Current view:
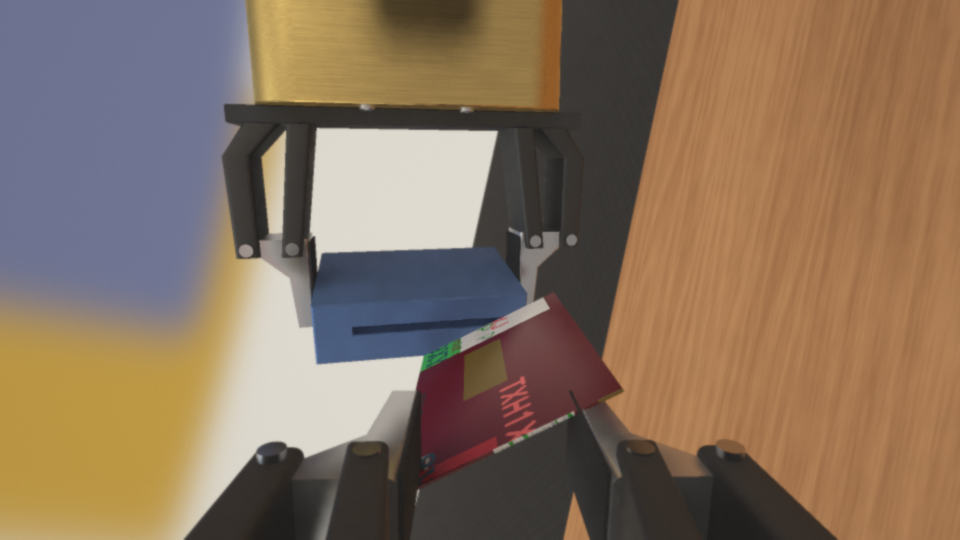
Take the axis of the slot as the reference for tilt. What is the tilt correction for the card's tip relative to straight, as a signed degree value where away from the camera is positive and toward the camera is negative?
-14°
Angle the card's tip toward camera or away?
toward
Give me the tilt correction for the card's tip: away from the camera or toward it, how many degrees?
Toward the camera, 14°
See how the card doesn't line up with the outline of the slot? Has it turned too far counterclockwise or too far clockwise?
counterclockwise
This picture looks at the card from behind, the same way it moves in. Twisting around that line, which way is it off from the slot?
Counterclockwise.
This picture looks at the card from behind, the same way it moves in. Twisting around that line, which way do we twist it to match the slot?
Clockwise.
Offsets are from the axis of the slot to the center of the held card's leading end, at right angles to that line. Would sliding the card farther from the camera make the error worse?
Yes
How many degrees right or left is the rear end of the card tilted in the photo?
7° left.
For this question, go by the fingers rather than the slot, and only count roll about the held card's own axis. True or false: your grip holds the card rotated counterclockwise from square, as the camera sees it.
True
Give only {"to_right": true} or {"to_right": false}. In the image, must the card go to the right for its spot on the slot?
{"to_right": false}
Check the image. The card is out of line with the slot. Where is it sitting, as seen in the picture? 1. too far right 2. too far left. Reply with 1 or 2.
1
